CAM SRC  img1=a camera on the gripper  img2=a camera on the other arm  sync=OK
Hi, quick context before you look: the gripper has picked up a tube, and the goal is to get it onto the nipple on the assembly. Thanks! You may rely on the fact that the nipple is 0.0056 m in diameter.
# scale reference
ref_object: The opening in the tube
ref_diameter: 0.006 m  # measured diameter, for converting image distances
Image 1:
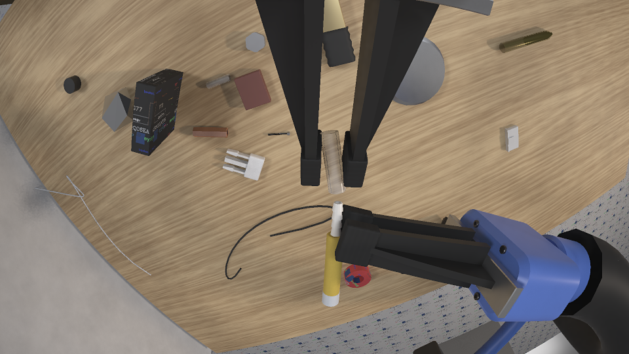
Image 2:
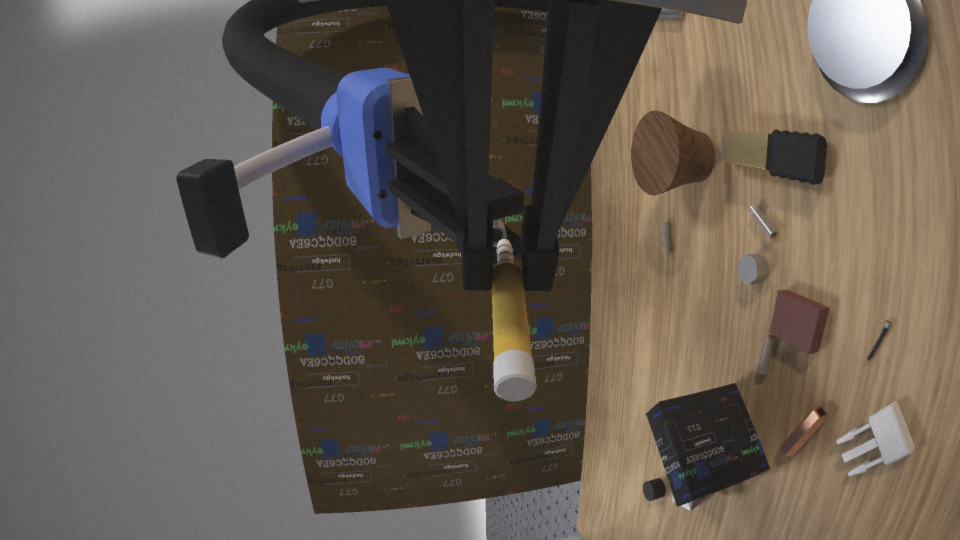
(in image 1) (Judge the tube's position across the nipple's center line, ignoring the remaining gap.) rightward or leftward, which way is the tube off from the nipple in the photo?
leftward
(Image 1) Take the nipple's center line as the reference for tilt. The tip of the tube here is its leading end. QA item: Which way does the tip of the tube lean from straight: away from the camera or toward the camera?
The tip leans 3° away from the camera.
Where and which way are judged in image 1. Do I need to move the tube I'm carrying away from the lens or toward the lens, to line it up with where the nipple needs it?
I need to move it away from the lens.
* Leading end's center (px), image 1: (337, 191)
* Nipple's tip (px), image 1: (338, 202)
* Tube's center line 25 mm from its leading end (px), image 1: (330, 140)
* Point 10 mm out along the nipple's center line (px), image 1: (339, 183)
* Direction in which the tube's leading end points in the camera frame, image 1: [0.15, 0.93, 0.33]
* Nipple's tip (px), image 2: (504, 244)
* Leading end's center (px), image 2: (495, 236)
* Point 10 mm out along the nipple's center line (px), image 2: (502, 230)
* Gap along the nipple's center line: 7.1 mm
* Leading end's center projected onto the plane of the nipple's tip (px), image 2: (495, 246)
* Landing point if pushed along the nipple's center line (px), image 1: (336, 204)
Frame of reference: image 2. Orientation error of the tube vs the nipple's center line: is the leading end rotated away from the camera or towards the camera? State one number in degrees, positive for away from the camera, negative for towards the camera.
-10
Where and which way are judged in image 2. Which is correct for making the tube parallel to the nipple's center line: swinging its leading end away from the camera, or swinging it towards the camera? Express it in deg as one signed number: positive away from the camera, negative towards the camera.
10
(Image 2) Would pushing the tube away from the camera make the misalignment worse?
Yes
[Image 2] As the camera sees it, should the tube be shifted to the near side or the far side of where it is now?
the near side
